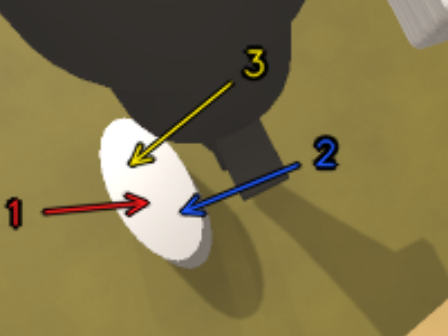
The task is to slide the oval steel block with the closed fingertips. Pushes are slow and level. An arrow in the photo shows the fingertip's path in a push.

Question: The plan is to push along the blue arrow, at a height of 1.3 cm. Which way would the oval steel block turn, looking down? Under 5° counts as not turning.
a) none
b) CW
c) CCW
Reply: b
